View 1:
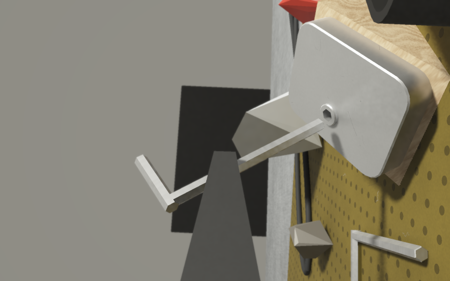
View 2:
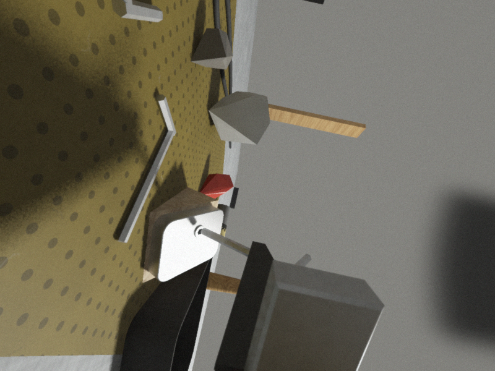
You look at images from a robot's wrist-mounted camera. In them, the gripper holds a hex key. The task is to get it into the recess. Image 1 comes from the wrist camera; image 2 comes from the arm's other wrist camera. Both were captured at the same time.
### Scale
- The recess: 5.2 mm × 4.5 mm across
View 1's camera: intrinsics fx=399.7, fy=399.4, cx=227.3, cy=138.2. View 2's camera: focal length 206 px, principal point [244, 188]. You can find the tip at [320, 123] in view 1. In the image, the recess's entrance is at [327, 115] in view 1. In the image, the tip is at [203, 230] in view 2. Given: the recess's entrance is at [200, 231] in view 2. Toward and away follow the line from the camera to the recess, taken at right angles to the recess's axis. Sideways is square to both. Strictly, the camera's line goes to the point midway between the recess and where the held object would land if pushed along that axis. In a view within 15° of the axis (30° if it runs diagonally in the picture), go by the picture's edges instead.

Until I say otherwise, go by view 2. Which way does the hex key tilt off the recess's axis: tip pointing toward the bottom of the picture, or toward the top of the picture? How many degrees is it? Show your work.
Tip at [203, 230]
30 mm back along its center line: [237, 247]
If it were straight, that would be at [237, 250]
The difference has a component of 2.7 px toward the top of the picture
At about 1.73 px/mm, that's 2.7 / 1.73 = 1.6 mm
Its tail end leans asin(1.6 / 30) = 3° that way, so its tip points toward the bottom of the picture
Answer: down, 3 deg

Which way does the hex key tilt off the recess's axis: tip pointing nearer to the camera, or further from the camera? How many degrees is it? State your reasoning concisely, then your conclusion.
If it were straight, the hex key would be seen about 53° from end-on
It's seen about 49° from end-on
Its tail end leans 53 - 49 = 4° nearer to the camera, so its tip points further from the camera
Answer: further, 4 deg

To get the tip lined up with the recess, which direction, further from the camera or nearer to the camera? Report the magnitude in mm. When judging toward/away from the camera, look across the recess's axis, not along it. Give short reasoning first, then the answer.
View 2: tip at [203, 230], recess at [200, 231]
View 1: tip at [320, 123], recess at [327, 115]
Let g be the gap along the axis, d the offset away from view 2's camera, and s the offset downward in view 2
s ≈ -1.5 mm
In view 2 it looks 1.5 mm out along the axis: 0.8 g + 0.61 d = 1.5
In view 1 it looks 2.2 mm across the axis (down is positive): -0.99 d - 0.13 s = 2.2
Solving: g = 3.4 mm, d = -2.0 mm
Answer: further, 2.0 mm

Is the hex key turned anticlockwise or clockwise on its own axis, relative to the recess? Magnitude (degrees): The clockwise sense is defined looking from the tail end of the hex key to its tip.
Hard to tell from this view: somewhere between 21 deg clockwise and 9 deg anticlockwise. A closer look or another angle would help.
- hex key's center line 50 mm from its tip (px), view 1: [208, 182]
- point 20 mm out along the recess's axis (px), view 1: [285, 131]
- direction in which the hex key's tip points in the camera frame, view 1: [0.84, -0.41, 0.35]
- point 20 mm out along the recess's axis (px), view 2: [221, 244]
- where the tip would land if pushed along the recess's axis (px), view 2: [199, 228]
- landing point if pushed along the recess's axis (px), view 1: [327, 121]

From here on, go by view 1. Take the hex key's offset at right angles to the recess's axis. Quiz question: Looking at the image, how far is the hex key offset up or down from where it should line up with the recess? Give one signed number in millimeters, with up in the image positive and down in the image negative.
-2.2 mm
